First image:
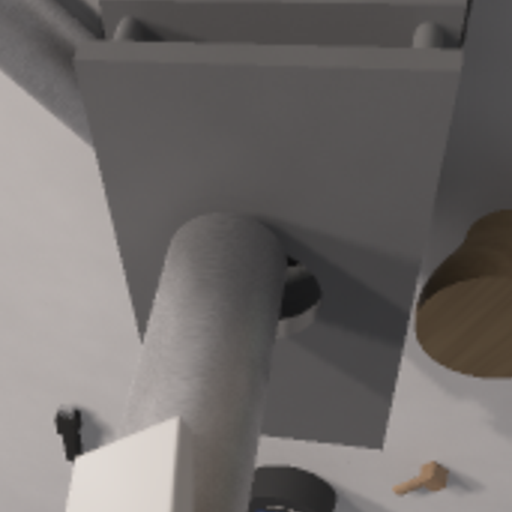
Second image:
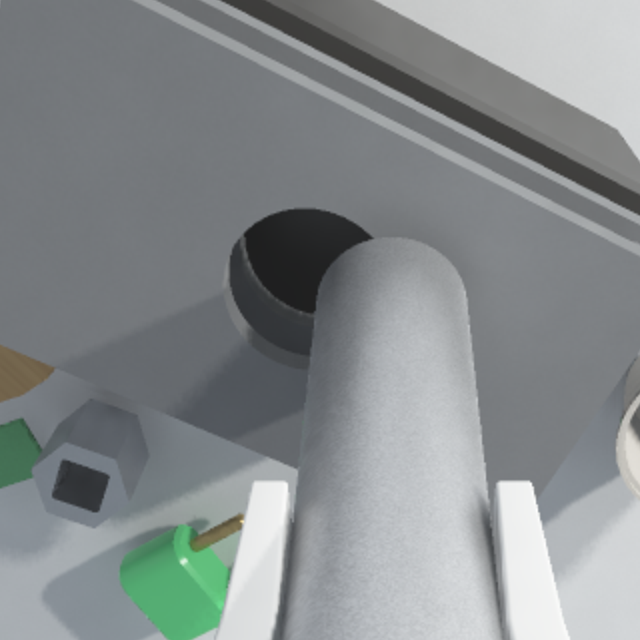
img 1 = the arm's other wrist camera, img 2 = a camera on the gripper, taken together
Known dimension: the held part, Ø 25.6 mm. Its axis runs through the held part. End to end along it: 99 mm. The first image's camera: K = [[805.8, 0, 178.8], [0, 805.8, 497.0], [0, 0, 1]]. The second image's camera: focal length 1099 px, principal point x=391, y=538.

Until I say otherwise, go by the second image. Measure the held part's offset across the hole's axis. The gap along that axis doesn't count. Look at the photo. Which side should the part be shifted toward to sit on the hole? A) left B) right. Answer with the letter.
A
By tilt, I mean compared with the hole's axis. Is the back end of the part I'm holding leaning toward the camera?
No.
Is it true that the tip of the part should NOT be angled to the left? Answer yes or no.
yes
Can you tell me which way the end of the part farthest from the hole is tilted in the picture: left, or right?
Right
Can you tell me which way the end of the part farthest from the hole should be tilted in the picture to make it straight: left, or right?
Left
